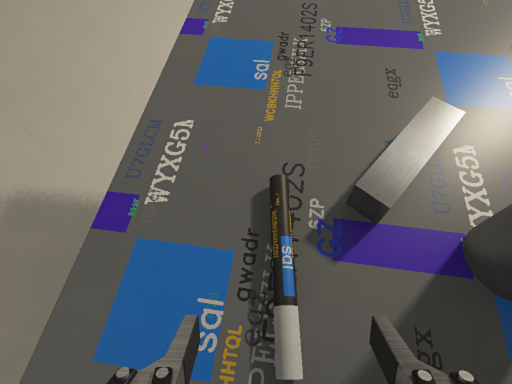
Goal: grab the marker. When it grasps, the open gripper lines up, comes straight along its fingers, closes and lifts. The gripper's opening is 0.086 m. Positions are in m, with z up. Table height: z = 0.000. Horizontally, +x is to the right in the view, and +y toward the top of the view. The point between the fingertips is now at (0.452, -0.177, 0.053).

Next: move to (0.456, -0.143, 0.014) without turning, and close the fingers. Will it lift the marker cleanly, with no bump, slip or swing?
Yes.

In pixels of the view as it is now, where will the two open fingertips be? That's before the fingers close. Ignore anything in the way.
(221, 278) and (349, 278)

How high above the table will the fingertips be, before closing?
0.014 m

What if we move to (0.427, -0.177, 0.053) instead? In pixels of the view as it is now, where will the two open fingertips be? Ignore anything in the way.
(151, 328) and (321, 329)

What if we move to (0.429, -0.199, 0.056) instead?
(142, 380) and (330, 383)

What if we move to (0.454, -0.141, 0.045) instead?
(210, 263) and (357, 263)
